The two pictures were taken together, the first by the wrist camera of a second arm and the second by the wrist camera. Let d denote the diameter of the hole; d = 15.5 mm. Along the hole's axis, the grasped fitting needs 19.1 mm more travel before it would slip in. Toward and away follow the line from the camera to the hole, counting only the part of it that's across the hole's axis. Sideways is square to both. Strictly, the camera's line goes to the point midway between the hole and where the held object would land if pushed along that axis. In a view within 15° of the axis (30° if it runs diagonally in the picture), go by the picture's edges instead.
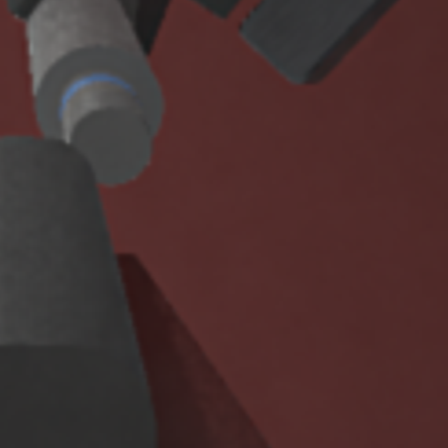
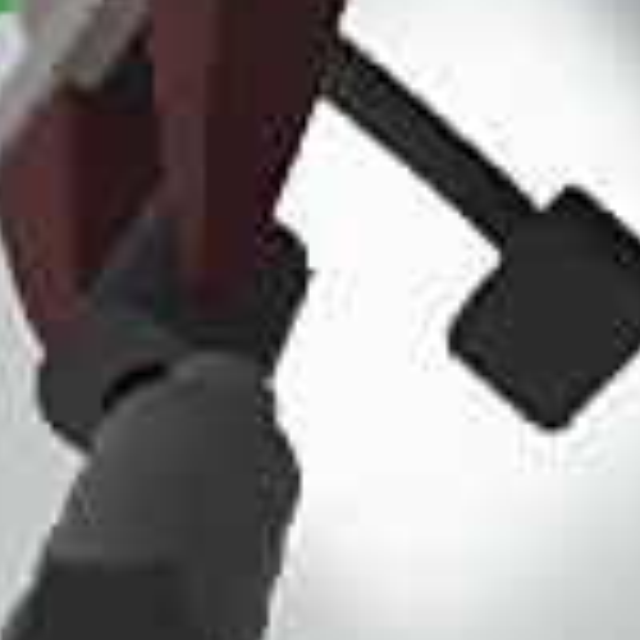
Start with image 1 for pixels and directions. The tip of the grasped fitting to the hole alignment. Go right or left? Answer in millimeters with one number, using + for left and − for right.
+15.9

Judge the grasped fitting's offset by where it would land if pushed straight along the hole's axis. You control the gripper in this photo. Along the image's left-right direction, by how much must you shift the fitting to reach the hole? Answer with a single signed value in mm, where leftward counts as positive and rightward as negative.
+15.9 mm

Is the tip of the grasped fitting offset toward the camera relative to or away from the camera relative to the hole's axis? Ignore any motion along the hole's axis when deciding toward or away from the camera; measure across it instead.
Toward

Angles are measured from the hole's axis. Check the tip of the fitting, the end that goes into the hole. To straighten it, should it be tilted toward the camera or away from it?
Toward the camera

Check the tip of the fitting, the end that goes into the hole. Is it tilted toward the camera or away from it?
Away from it
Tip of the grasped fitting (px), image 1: (109, 146)
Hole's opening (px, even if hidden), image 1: (25, 207)
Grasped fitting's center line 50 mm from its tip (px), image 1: (86, 63)
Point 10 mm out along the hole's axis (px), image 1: (23, 184)
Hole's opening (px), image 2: (156, 418)
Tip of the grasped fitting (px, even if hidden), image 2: (220, 406)
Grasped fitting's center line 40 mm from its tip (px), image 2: (168, 551)
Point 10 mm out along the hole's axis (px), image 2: (141, 446)
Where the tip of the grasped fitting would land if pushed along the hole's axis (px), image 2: (245, 353)
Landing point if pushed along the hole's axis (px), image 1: (122, 185)

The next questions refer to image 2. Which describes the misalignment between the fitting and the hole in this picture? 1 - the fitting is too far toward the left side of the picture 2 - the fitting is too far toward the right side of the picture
2

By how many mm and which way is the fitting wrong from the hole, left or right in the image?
6.9 mm right
